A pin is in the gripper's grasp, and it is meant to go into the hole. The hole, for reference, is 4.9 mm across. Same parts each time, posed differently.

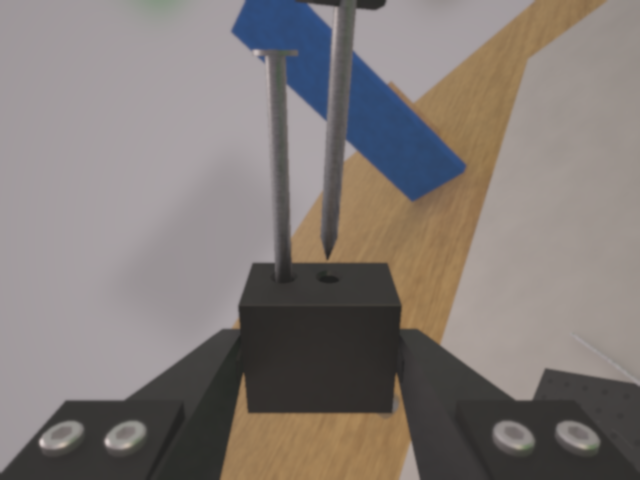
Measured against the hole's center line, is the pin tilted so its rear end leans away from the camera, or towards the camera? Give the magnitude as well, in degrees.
Towards, 3.9°

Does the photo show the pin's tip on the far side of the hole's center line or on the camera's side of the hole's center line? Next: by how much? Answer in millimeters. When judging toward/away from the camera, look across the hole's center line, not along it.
Camera's side, 1.1 mm

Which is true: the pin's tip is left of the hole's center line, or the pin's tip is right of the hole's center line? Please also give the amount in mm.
Left, 0.4 mm

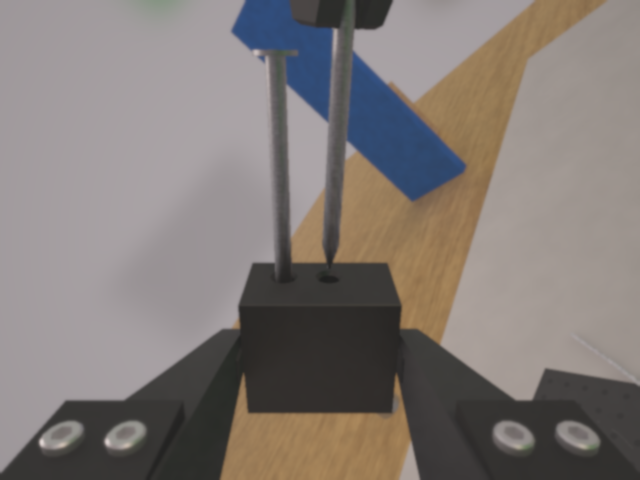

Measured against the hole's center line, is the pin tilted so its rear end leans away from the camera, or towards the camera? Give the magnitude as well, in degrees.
Away, 0.6°

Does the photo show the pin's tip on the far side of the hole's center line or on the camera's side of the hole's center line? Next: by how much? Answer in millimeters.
Far side, 0.1 mm

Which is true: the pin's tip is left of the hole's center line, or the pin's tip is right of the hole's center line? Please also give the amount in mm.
0.0 mm

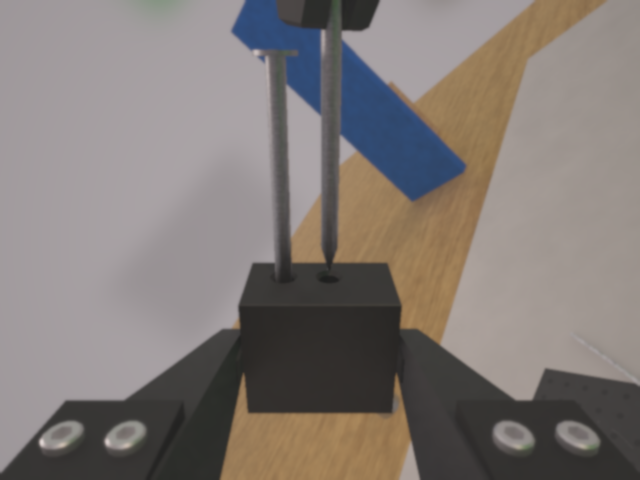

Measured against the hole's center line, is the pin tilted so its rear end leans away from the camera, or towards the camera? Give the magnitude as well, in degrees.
0.0°

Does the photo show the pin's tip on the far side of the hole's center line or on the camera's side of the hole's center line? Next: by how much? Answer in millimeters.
0.0 mm

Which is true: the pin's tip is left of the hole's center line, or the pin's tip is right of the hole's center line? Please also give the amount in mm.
0.0 mm

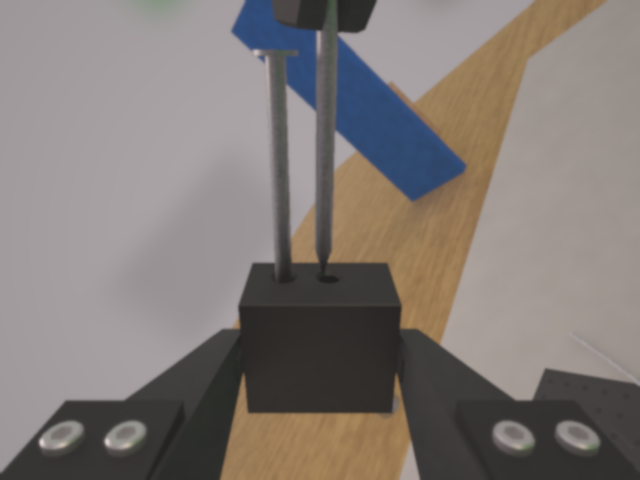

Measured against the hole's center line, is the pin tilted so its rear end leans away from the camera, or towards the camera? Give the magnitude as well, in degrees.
Away, 0.6°

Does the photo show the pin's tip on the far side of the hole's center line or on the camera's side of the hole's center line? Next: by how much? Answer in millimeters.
Camera's side, 0.9 mm

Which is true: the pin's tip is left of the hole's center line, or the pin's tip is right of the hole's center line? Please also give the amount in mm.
Left, 1.5 mm

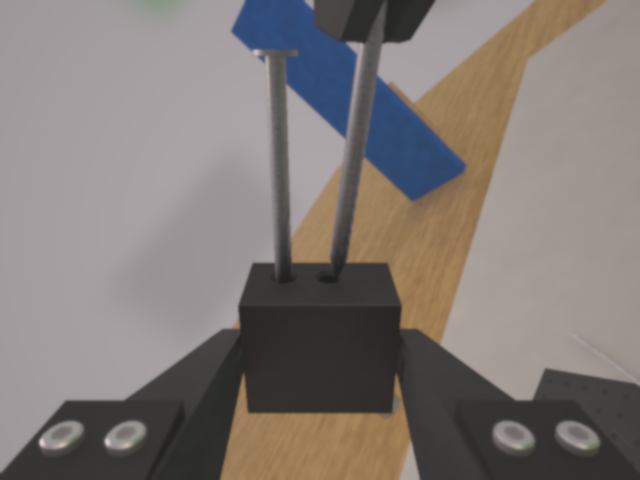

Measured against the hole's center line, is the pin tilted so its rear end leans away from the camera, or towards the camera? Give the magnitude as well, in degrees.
Towards, 8.3°

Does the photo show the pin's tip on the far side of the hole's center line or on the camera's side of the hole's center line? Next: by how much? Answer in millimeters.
Camera's side, 1.7 mm

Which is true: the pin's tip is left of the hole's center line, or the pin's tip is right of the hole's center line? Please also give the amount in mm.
Right, 1.6 mm
